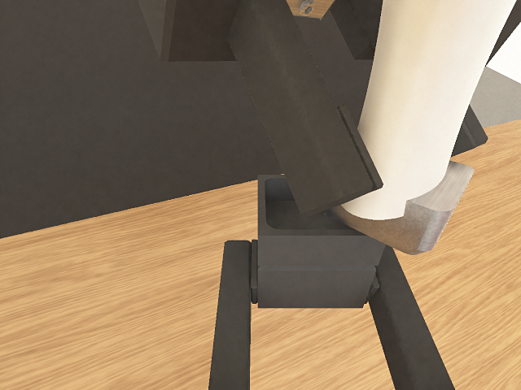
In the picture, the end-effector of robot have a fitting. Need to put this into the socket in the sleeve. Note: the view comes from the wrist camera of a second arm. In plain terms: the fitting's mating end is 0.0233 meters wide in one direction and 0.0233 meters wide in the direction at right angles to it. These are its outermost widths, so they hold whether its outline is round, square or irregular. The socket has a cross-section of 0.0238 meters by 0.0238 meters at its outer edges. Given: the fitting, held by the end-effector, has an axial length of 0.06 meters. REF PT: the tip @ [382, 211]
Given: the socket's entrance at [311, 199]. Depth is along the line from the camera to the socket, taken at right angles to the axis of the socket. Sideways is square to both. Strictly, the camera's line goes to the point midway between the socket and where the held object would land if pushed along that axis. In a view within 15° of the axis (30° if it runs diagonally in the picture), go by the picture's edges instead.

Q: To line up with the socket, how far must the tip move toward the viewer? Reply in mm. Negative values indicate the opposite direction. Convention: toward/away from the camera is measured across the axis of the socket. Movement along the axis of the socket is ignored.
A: -1.6
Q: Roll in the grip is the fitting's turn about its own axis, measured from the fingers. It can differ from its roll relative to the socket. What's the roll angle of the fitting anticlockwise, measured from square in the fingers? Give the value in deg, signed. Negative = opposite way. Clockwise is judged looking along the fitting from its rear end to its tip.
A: +12
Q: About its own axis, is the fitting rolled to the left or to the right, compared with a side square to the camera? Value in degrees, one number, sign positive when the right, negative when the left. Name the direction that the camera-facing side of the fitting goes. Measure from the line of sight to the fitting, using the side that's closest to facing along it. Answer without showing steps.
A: -13
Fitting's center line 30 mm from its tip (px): [429, 64]
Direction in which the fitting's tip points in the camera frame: [0.00, 0.85, 0.52]
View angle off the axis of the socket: 58°
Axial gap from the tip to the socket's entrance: 1.9 mm
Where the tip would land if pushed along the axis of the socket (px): [380, 218]
